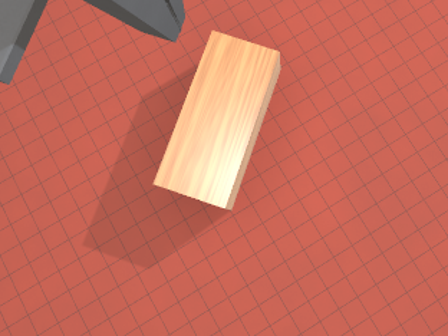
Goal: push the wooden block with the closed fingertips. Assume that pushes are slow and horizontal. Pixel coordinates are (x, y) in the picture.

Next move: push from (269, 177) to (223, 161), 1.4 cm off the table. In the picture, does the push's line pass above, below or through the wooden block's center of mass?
Below it

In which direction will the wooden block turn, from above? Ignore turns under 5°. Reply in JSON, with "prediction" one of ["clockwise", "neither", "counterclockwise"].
{"prediction": "clockwise"}
